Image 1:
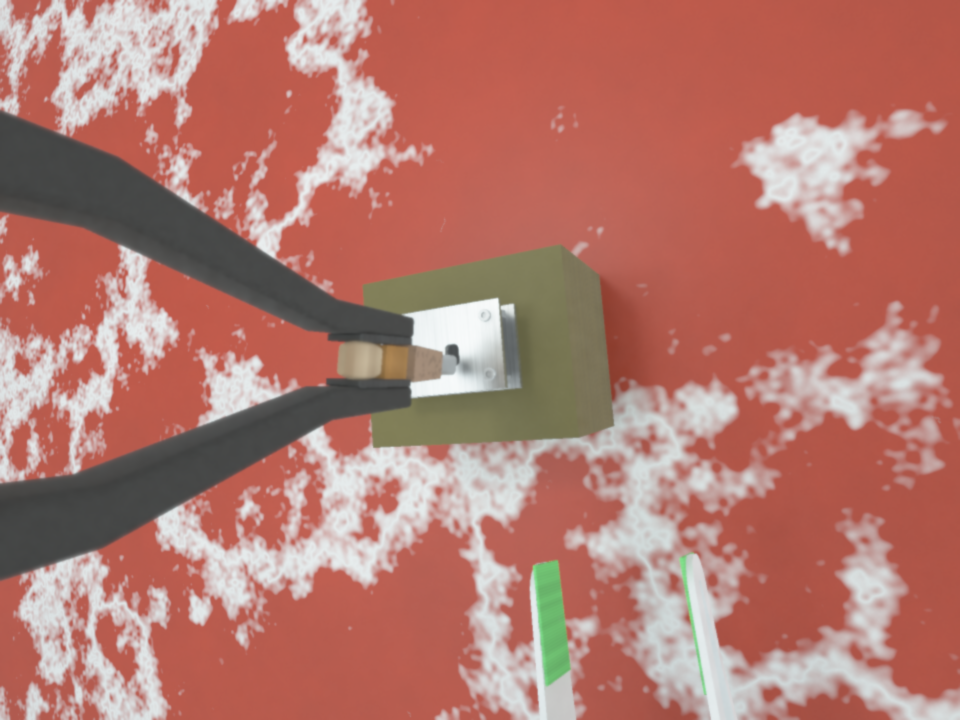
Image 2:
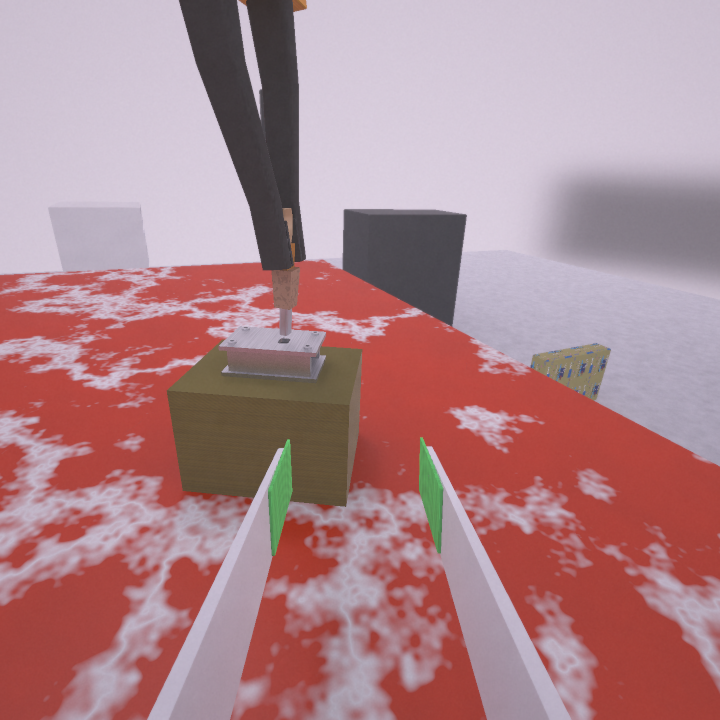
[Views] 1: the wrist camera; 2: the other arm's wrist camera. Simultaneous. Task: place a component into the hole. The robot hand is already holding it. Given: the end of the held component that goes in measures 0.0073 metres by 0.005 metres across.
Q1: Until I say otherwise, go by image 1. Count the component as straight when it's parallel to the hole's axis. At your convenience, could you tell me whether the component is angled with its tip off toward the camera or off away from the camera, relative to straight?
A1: Away
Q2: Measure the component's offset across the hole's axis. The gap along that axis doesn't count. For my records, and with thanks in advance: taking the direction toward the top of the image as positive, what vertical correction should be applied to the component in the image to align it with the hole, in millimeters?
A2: +3.9 mm
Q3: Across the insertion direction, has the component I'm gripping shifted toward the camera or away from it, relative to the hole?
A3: It has shifted toward the camera.
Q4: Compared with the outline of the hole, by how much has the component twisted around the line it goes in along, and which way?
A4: Clockwise, 10°.
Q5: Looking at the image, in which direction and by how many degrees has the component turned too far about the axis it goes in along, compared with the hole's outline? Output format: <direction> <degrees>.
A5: clockwise 10
